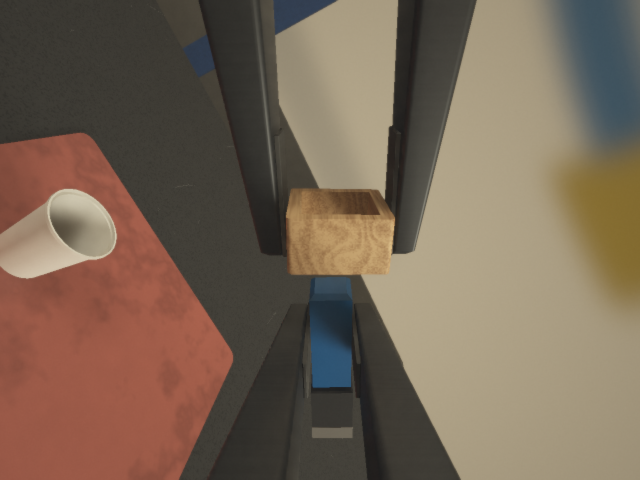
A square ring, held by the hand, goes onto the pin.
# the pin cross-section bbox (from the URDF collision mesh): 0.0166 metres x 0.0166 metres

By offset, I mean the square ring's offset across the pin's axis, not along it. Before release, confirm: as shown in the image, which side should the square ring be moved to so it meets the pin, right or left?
Left
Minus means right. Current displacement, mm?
-2.1 mm
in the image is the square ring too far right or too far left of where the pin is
too far right
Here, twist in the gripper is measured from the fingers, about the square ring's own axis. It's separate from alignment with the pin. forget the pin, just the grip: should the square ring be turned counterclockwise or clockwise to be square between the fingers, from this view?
clockwise
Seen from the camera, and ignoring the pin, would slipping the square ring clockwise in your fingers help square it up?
Yes
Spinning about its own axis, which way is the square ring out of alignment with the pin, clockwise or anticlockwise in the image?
It's out anticlockwise.
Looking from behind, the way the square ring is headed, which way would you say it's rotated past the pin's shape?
Counterclockwise.
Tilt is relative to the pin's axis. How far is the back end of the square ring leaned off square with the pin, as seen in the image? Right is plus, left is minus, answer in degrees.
2°
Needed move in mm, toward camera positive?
-2.2 mm
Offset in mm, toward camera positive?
2.2 mm
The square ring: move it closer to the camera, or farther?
Farther
